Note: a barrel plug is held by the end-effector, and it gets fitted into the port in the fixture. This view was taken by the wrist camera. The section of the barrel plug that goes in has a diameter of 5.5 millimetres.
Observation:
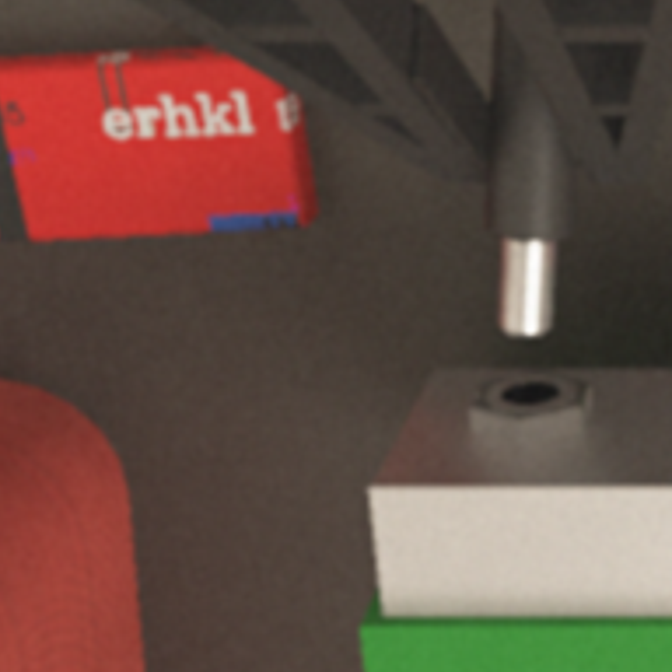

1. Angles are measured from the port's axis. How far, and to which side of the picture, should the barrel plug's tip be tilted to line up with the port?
6.7° to the right
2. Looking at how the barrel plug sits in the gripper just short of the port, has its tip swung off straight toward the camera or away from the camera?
Its tip has swung 3.1° toward the camera.
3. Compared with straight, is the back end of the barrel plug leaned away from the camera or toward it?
Away from the camera
